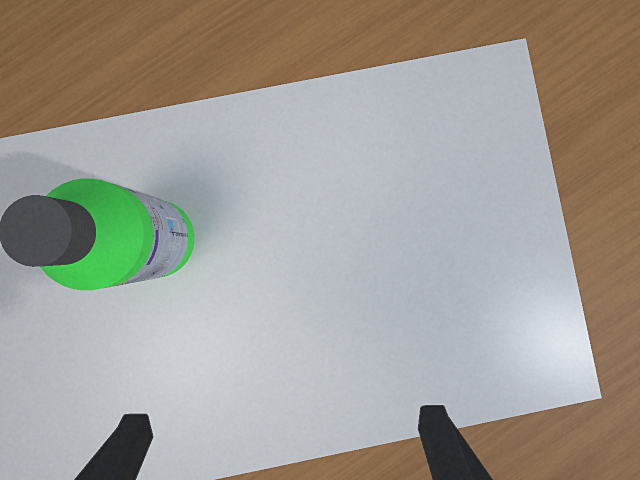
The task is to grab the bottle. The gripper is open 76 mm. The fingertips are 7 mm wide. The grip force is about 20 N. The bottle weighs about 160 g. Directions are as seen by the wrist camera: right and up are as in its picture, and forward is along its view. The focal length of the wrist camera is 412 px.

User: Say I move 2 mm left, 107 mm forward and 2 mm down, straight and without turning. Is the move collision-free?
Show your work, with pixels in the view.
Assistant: Path of the gripper's tip: (285, 421) to (298, 339)
Height above the table: 165 mm to 58 mm
Nothing is in the way.
Answer: Yes
